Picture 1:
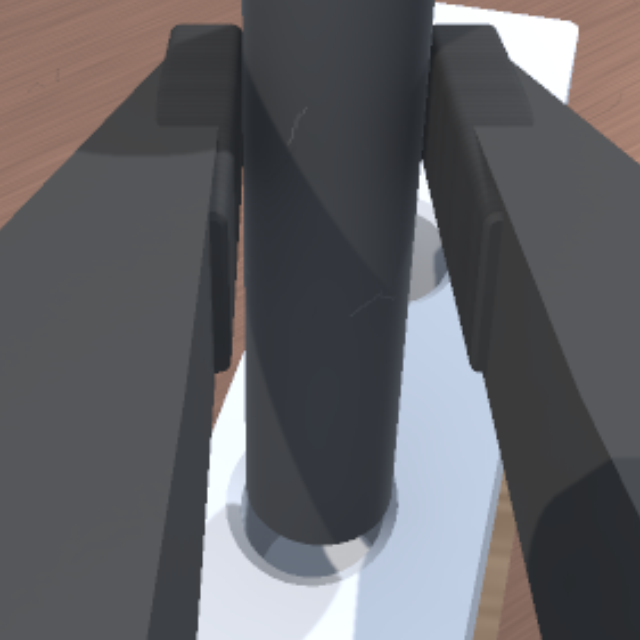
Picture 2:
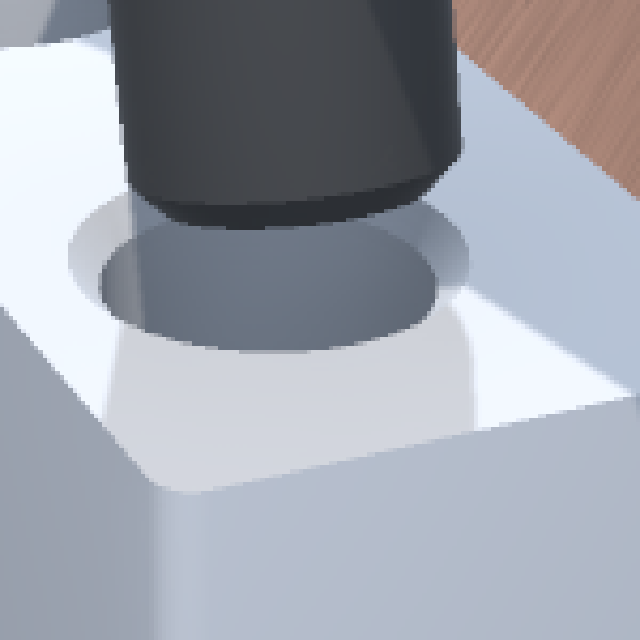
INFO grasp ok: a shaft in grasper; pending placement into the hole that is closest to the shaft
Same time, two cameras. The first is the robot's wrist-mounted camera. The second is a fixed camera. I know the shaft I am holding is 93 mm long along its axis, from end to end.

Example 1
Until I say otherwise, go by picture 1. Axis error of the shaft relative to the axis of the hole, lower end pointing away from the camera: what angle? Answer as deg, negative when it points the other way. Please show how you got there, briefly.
Lower end at [318, 492]
50 mm back along its center line: [329, 203]
If it were straight, that would be at [295, 280]
The difference has a component of 82.4 px away from the camera
At about 6.94 px/mm, that's 82.4 / 6.94 = 11.9 mm
Its upper end leans asin(11.9 / 50) = 14° that way, so its lower end points toward the camera
So: -14
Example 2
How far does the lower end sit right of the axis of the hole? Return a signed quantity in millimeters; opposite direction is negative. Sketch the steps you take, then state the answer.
Lower end at [318, 492], hole at [311, 498]
Gap along the axis ≈ 4.0 mm
Pushed straight in, it lands at [319, 505]
Its miss has a component of 7.5 px right
Scale that way ≈ 6.94 px/mm
Offset = 7.5 / 6.94 = 1.1 mm
So: 1.1
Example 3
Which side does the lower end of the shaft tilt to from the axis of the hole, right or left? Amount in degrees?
left, 6°
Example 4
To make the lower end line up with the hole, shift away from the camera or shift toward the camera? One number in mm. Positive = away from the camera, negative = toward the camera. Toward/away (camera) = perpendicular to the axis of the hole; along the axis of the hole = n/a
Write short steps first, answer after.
Picture 1: lower end at [318, 492], hole at [311, 498]
Picture 2: lower end at [296, 196], hole at [268, 255]
Let g be the gap along the axis, d the offset away from picture 1's camera, and s the offset to the right in picture 1
s ≈ 1.1 mm
In picture 1 it looks 0.6 mm out along the axis: 0.43 g + 0.9 d - 0.01 s = 0.6
In picture 2 it looks 3.5 mm out along the axis: 0.89 g + 0.3 d + 0.34 s = 3.5
Solving: g = 3.9 mm, d = -1.2 mm
So: 1.2
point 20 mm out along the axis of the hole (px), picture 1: [303, 428]
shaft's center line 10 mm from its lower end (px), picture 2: [282, 29]
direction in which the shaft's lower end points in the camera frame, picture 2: [0.10, 0.90, 0.42]
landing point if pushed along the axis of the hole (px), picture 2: [295, 255]
